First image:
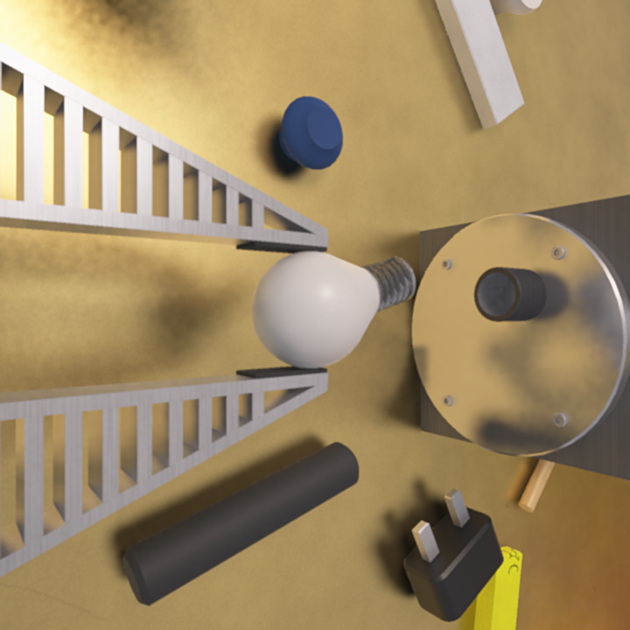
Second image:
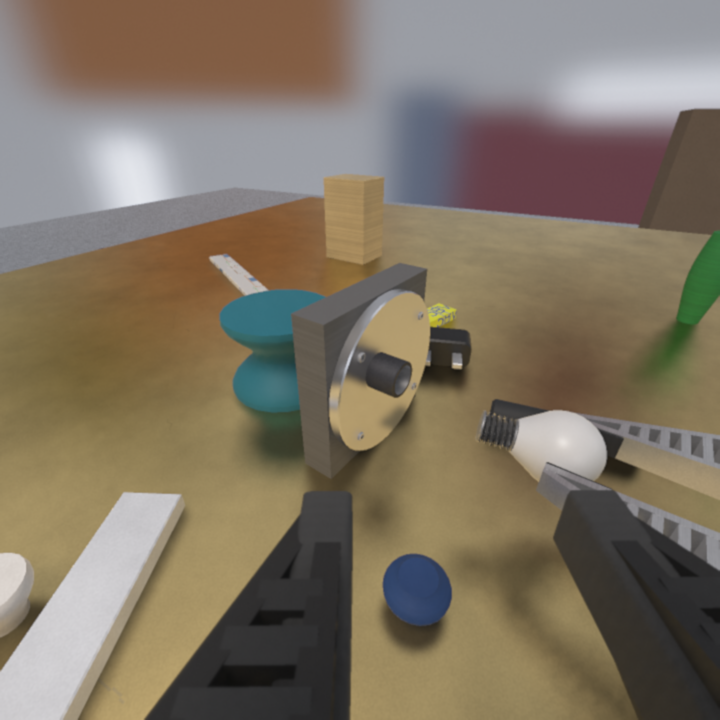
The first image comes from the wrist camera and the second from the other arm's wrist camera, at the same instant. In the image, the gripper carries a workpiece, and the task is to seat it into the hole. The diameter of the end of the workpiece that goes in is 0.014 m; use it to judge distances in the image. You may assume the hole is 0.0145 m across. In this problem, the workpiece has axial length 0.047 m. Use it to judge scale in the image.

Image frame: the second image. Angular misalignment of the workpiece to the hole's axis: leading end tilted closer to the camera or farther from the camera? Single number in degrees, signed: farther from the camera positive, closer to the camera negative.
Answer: -16.7
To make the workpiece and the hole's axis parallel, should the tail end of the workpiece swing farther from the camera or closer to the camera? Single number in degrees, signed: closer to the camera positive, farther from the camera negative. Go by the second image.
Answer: +16.7
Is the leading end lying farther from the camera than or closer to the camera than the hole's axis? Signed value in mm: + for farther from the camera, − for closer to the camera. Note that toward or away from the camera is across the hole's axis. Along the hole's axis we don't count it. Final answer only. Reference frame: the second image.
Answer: -0.3
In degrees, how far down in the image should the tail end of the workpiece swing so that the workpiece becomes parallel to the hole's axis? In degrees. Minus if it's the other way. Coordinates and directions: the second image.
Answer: +5.7
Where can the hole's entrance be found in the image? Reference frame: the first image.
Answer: (495, 294)
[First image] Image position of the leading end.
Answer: (400, 278)
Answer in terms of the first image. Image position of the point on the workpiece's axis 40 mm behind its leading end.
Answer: (284, 318)
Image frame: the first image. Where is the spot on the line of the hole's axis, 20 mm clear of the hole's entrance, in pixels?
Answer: (456, 293)
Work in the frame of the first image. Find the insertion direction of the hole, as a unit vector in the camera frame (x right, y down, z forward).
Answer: [0.81, 0.00, 0.59]
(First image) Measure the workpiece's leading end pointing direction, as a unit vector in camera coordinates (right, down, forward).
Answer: [0.83, -0.29, 0.48]
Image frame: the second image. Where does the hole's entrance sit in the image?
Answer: (402, 380)
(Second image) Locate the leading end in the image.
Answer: (479, 425)
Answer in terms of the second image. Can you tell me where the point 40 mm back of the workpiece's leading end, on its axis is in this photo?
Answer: (581, 455)
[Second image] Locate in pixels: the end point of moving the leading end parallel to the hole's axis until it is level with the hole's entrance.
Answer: (397, 392)
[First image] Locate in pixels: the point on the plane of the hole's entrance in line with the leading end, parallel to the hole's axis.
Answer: (484, 282)
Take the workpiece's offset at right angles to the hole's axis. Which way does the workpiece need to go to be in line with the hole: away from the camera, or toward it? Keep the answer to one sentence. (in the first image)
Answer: It needs to go toward the camera.
